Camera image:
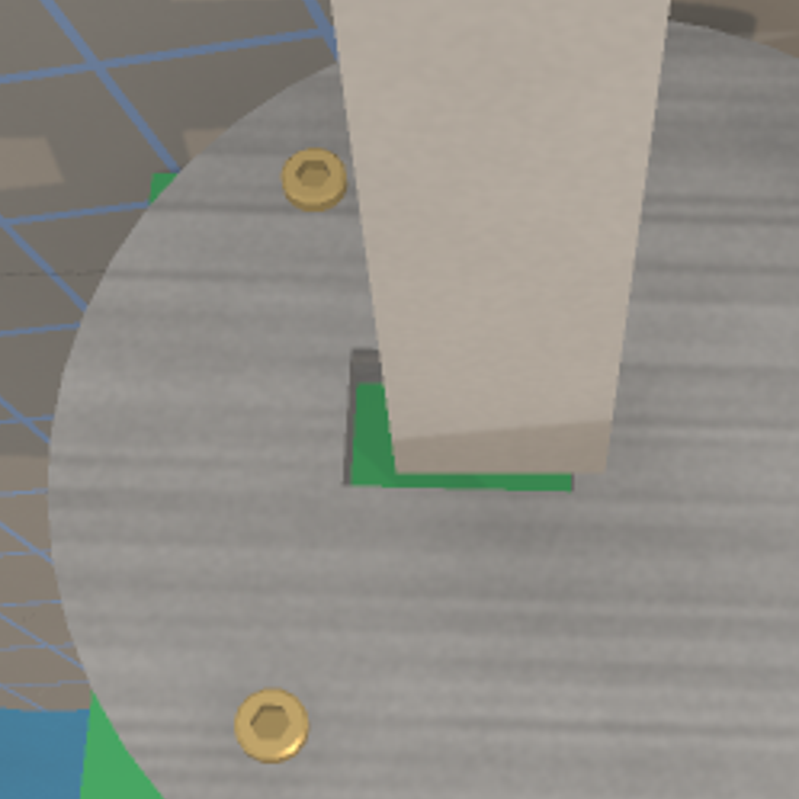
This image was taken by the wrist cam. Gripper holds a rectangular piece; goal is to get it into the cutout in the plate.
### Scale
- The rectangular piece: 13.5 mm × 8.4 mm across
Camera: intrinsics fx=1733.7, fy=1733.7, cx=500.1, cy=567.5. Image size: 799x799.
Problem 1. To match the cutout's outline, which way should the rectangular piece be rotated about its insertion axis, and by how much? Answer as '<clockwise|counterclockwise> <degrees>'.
clockwise 2

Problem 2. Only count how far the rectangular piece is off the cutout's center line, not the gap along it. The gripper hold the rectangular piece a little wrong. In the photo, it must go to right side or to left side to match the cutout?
Left side

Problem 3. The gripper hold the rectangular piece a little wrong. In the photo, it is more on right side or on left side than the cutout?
Right side
